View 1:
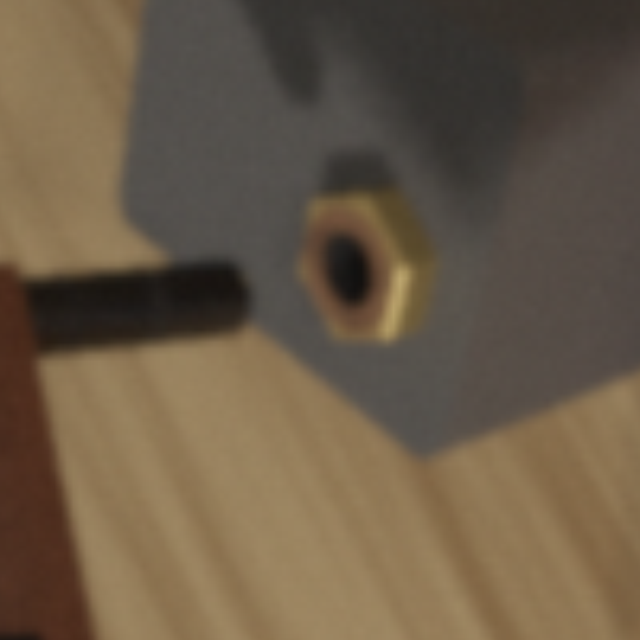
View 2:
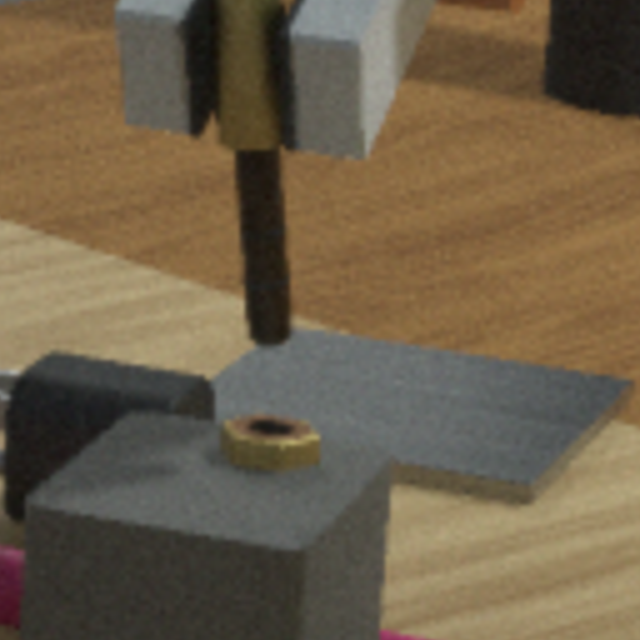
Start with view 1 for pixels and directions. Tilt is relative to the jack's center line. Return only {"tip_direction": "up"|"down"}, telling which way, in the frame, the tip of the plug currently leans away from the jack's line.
{"tip_direction": "down"}

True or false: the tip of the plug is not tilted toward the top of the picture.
True

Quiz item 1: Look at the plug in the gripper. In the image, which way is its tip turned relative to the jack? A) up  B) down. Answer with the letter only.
B
